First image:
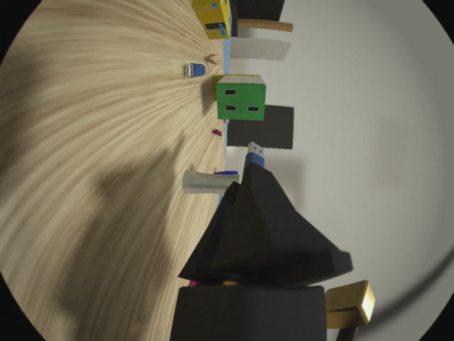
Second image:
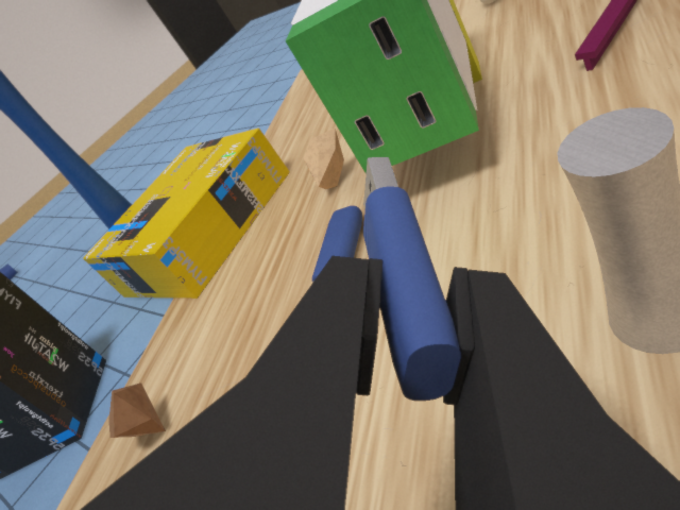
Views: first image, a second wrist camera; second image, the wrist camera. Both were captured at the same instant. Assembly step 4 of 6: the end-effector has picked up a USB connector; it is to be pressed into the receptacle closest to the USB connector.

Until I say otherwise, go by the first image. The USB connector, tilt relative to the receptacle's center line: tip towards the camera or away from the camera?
Towards

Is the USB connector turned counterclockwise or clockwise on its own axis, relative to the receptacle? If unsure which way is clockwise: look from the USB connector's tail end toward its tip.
Clockwise

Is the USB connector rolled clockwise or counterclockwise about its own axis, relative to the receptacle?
Clockwise

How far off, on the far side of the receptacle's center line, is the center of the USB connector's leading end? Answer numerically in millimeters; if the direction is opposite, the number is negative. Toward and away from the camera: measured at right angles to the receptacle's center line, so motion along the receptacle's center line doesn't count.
1.6

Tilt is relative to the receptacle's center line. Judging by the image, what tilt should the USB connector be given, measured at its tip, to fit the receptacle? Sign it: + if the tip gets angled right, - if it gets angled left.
-7°

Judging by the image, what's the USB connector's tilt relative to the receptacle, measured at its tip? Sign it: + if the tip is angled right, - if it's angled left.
7°

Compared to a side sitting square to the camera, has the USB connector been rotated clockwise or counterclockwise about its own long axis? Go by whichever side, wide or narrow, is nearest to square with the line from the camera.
Clockwise

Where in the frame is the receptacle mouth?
[253, 108]

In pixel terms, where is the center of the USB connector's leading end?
[256, 146]

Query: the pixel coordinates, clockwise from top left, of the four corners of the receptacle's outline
[248, 106], [258, 107], [258, 111], [247, 110]

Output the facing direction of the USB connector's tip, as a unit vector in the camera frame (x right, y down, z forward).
[0.17, -0.77, 0.61]

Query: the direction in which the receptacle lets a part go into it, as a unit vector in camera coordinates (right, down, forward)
[0.08, -0.65, 0.76]

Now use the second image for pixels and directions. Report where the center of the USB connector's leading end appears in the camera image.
[375, 181]

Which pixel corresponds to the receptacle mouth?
[385, 38]

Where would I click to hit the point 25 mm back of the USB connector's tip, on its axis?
[397, 258]

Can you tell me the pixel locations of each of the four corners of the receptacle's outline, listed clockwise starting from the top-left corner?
[369, 24], [383, 16], [401, 52], [387, 59]

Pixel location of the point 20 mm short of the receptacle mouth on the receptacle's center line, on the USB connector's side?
[382, 63]

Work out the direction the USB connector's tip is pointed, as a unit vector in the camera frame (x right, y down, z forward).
[-0.13, -0.64, 0.76]

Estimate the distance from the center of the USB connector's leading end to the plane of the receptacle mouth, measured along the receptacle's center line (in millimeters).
83.2

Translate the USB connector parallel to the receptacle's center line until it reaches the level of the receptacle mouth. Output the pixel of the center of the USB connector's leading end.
[390, 35]

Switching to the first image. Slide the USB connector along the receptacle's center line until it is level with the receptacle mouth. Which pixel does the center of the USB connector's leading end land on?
[253, 110]

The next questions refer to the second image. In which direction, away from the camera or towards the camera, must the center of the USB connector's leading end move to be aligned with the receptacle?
Away

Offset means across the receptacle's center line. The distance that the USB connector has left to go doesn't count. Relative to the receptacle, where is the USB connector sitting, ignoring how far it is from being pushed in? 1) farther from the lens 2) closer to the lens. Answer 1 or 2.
2
